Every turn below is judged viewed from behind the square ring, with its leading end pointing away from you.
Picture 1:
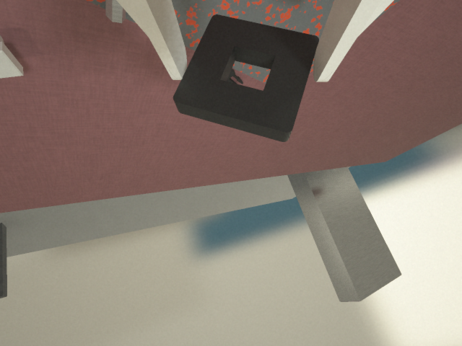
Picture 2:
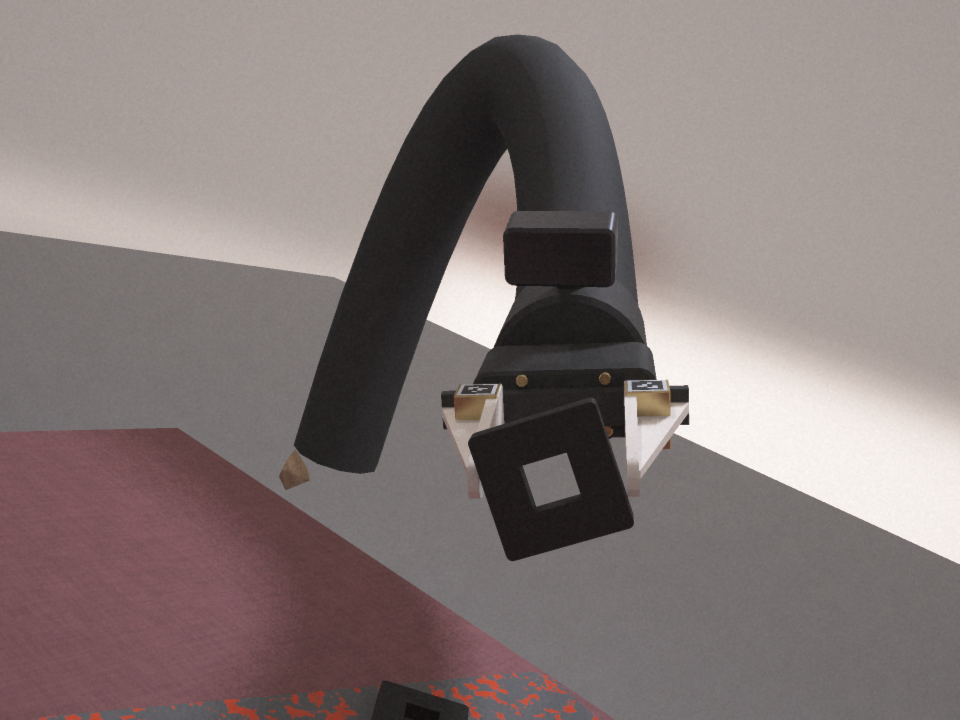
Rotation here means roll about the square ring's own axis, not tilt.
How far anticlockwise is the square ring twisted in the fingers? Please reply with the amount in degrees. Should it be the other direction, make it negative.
-16
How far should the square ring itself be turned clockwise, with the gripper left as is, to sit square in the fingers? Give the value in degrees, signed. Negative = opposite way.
-16
